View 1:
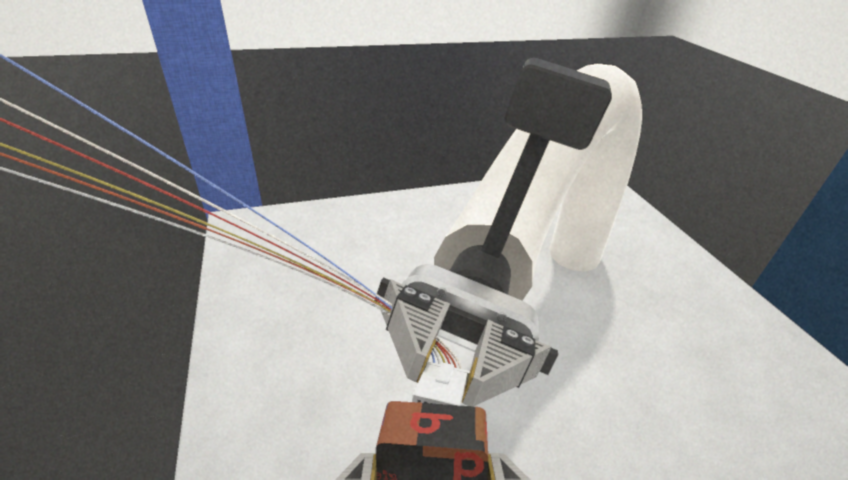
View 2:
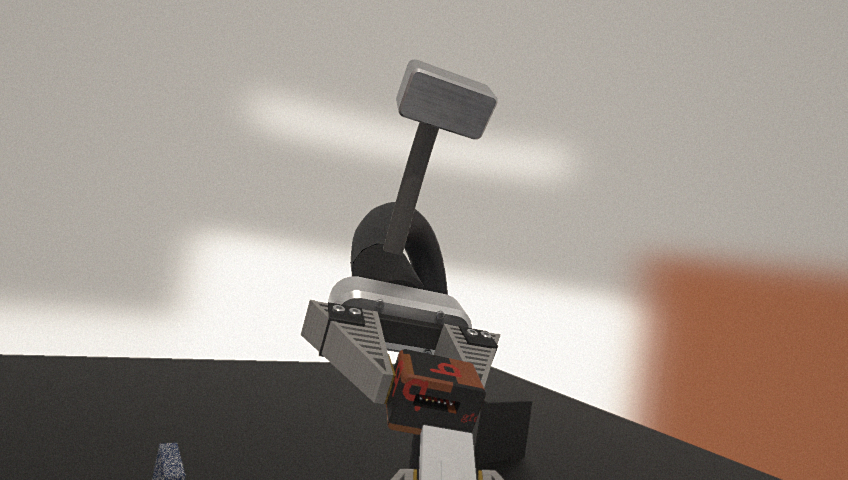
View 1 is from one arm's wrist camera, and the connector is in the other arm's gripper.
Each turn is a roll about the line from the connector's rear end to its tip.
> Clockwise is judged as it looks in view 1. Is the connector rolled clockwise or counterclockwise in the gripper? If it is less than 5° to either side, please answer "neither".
Counterclockwise
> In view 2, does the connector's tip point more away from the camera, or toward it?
Away
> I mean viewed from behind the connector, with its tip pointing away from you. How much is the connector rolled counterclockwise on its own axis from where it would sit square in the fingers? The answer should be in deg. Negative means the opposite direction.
-12
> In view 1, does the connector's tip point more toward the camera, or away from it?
Toward
